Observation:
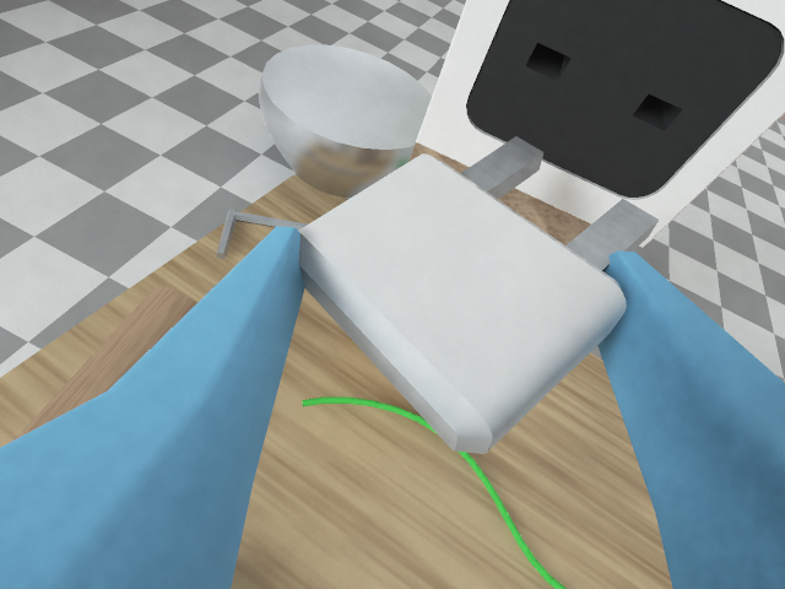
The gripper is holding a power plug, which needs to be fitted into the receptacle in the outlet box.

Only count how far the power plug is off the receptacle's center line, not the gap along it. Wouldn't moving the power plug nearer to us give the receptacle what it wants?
Yes
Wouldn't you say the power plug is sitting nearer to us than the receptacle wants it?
No
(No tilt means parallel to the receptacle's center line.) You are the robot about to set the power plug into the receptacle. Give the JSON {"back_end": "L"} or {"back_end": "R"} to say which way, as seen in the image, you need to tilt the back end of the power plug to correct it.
{"back_end": "R"}
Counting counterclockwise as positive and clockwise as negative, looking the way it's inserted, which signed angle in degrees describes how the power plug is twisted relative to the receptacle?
14°
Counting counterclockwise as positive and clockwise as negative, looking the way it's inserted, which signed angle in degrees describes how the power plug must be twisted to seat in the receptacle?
-14°
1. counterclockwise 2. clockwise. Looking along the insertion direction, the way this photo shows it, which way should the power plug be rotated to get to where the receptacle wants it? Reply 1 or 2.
2
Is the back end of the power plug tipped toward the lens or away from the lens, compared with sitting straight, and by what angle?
Away from the lens, 3°
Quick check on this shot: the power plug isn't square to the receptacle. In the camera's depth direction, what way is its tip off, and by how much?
Toward the camera, 3°
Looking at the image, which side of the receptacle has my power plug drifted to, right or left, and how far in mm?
Left, 2.0 mm
